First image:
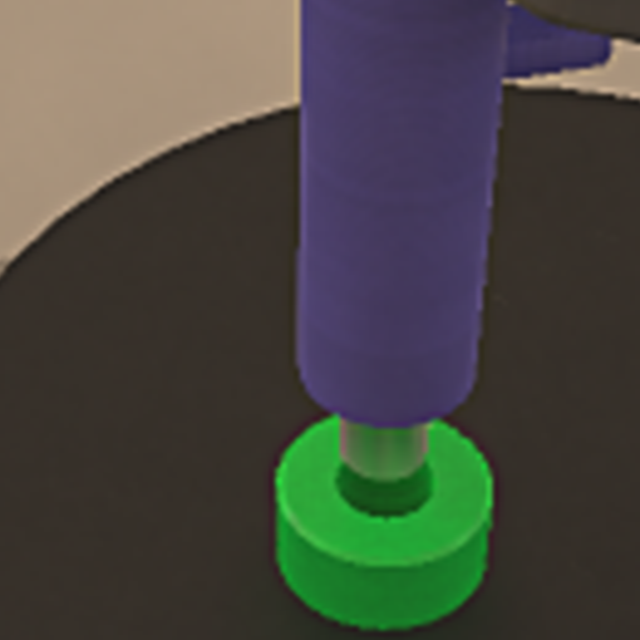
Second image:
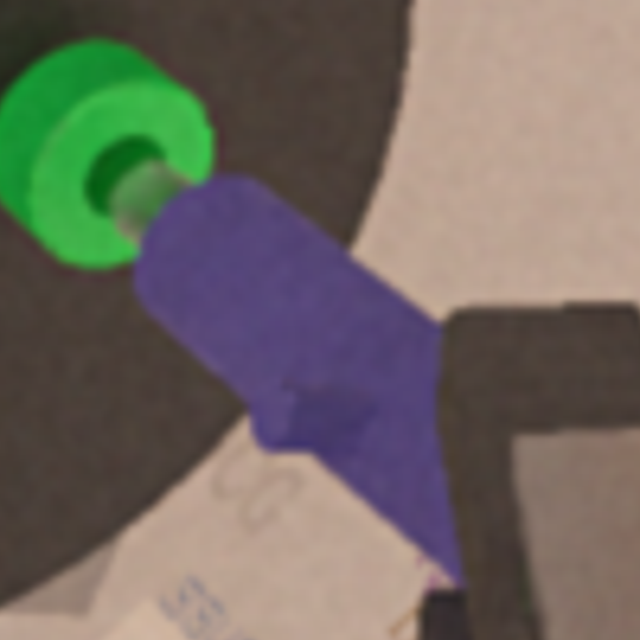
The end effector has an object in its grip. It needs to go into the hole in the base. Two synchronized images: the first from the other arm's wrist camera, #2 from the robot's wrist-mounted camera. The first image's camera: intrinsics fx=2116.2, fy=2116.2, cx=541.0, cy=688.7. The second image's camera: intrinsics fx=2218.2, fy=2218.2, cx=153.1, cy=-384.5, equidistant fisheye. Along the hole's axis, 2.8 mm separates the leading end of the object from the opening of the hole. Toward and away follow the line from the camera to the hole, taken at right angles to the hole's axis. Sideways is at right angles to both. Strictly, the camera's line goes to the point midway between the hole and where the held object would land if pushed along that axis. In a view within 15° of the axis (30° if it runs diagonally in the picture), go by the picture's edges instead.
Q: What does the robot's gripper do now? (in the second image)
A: It's lined up and straight, so slide it straight in.
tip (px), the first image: (383, 449)
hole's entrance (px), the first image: (385, 481)
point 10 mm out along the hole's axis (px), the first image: (390, 372)
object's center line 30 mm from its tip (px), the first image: (401, 69)
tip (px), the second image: (146, 199)
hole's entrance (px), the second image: (125, 176)
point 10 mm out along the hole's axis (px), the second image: (202, 243)
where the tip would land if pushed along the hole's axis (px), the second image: (125, 181)
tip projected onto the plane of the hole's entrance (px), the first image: (381, 478)
